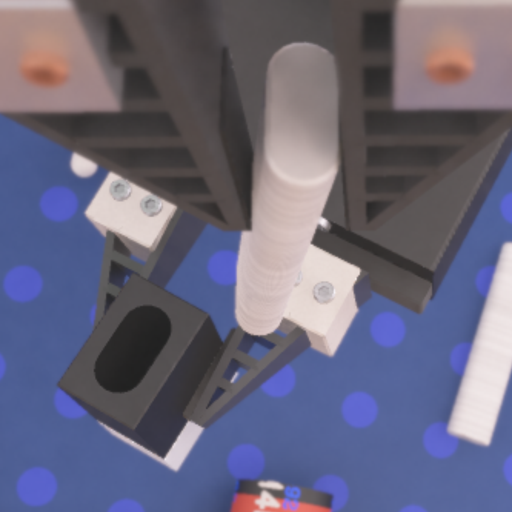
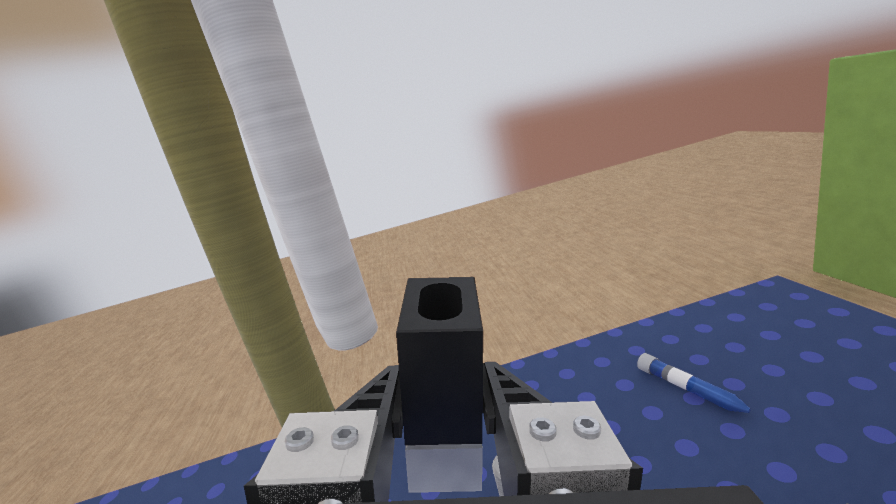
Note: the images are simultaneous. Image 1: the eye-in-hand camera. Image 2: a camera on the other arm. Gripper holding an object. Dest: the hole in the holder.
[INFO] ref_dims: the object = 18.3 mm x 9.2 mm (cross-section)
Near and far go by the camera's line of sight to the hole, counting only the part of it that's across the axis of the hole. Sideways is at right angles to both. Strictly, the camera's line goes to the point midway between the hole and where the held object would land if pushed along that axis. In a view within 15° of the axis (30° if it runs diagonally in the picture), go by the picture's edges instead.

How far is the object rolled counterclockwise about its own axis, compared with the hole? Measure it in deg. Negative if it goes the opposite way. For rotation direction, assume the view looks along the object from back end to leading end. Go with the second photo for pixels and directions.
+30
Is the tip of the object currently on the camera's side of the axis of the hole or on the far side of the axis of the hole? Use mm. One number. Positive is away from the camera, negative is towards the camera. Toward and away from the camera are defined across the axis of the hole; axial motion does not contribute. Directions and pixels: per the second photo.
-18.8
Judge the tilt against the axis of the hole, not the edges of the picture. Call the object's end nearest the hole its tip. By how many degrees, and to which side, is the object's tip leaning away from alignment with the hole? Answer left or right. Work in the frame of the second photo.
11 degrees, right
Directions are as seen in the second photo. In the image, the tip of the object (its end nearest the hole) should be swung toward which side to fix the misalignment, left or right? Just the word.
left
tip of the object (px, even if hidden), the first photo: (259, 290)
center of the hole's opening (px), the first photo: (133, 348)
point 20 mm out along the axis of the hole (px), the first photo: (108, 317)
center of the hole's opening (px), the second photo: (440, 299)
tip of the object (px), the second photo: (346, 327)
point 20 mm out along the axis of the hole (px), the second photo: (437, 220)
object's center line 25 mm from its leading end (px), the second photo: (301, 199)
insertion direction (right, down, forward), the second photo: [0.02, 0.94, 0.35]
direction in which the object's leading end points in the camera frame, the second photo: [0.21, 0.91, 0.35]
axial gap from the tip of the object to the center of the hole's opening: 5.7 mm
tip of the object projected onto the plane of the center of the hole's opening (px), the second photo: (349, 353)
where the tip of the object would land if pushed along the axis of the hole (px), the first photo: (262, 300)
